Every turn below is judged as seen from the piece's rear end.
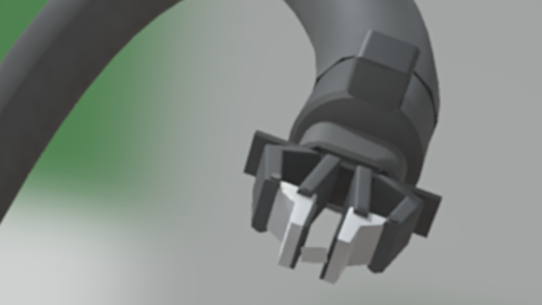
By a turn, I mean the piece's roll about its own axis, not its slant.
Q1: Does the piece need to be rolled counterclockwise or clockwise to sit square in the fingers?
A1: Counterclockwise
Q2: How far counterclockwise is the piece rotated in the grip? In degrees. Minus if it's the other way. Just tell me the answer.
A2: -19
